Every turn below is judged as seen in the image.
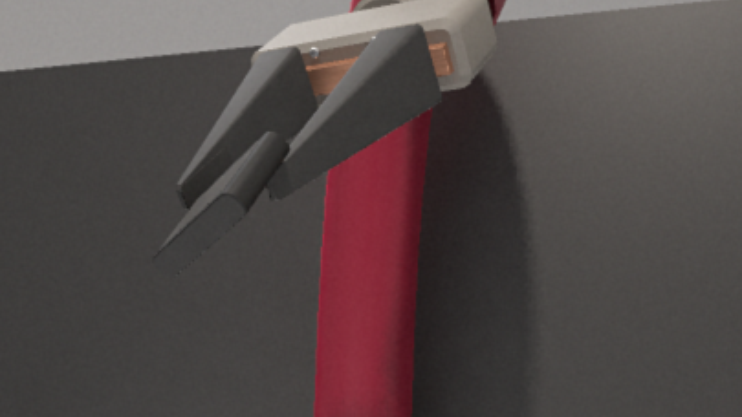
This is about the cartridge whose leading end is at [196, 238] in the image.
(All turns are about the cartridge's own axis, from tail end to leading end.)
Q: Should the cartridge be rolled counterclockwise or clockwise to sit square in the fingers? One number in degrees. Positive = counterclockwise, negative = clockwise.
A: -29
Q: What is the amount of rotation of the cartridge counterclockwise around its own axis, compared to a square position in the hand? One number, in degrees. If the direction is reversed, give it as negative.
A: +29
